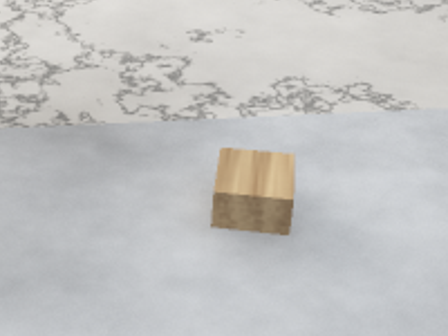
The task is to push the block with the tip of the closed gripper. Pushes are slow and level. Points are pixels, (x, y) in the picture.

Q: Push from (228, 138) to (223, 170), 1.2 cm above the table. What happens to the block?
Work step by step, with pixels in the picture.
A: In the picture, it goes mostly down.
The center of mass is at (253, 189).
The push's line passes left of the center of mass.
Pushing down, left of the center of mass, turns it counterclockwise.
Answer: It slides, and turns counterclockwise by about 15° (seen from above).
